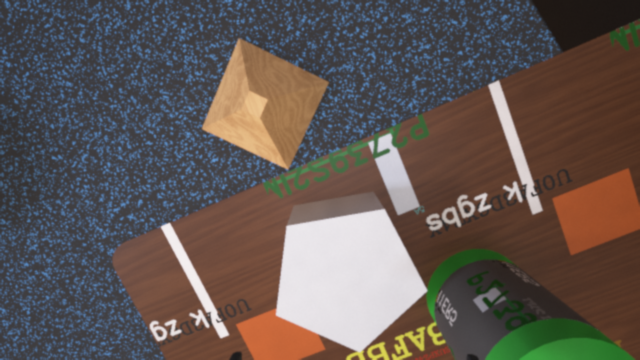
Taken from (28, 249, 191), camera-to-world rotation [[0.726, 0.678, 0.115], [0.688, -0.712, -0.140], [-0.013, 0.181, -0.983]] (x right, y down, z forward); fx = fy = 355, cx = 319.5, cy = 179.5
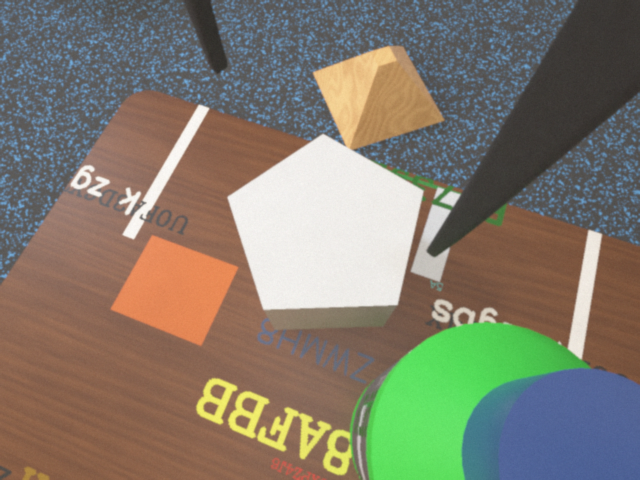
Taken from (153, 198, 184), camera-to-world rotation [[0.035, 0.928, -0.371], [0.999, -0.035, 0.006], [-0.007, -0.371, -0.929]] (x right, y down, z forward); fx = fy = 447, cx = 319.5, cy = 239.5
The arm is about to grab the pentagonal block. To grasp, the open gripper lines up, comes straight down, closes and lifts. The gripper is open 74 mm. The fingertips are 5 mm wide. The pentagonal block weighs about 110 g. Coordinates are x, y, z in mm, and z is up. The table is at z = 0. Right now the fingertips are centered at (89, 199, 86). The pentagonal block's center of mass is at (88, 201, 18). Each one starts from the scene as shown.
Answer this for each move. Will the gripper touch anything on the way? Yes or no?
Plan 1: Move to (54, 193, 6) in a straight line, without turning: Yes
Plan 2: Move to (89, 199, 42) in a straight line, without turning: No
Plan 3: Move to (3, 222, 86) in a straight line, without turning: No
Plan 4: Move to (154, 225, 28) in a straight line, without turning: Yes
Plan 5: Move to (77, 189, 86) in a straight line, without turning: No
